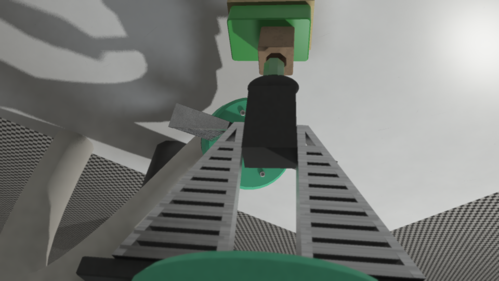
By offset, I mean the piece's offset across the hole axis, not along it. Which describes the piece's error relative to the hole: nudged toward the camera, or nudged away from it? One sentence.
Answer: It's nudged toward the camera.

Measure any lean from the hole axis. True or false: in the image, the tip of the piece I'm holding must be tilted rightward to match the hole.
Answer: True

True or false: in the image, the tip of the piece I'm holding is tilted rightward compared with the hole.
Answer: False
